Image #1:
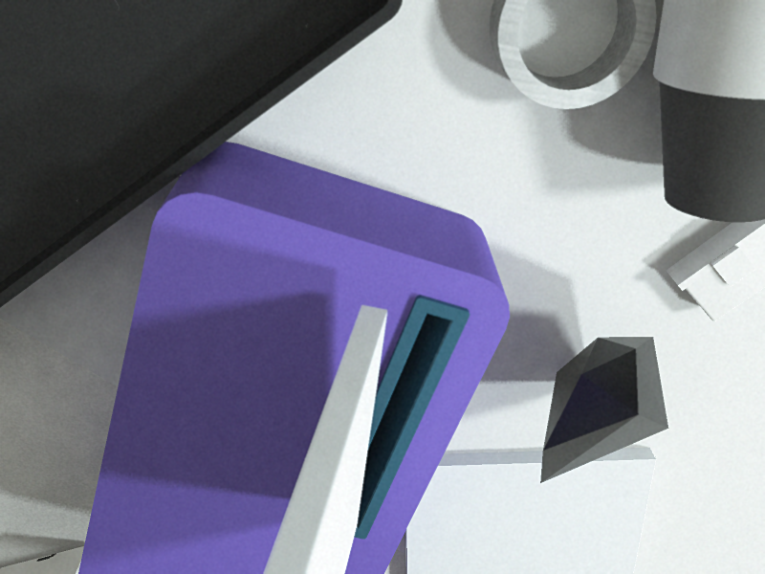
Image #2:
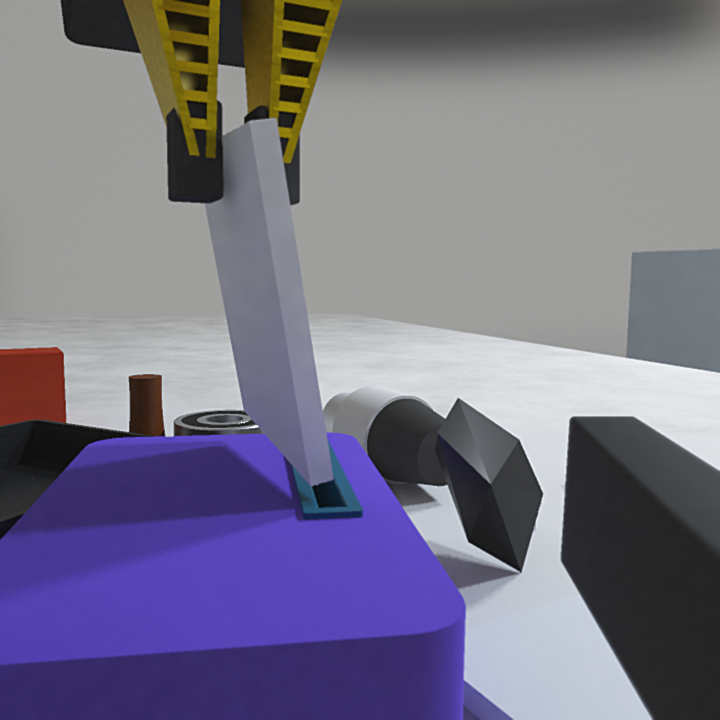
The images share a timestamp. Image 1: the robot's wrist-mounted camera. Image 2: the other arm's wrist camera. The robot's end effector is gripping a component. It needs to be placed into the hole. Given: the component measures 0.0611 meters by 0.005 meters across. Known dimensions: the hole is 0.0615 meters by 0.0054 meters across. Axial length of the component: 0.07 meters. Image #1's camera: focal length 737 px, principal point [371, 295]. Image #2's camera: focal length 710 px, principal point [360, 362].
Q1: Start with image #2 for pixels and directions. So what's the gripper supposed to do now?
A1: Swing the component's back end 9 degrees right and 7 degrees away from the camera, pivoting on its leading end. Roll it 12 degrees clockwise, as seen from its back end. Move the component 8 mm right and 3 mm towards the camera. Then guide it straight in.
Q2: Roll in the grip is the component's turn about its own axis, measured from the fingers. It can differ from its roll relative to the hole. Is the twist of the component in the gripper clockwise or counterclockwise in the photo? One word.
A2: clockwise
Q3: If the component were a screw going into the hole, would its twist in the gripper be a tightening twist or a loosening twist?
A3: It would be a tightening twist of 4 degrees.
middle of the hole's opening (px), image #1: [389, 430]
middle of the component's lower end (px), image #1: [359, 426]
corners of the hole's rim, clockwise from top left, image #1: [426, 314], [451, 321], [357, 528], [336, 523]
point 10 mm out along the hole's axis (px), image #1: [390, 461]
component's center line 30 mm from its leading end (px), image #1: [326, 537]
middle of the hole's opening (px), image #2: [316, 465]
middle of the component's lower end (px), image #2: [281, 440]
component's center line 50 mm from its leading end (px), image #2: [244, 231]
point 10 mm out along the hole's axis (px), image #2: [316, 424]
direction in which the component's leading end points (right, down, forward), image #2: [0.14, 0.96, 0.25]
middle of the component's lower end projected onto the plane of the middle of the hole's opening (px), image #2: [281, 462]
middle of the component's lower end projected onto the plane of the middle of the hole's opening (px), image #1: [359, 409]
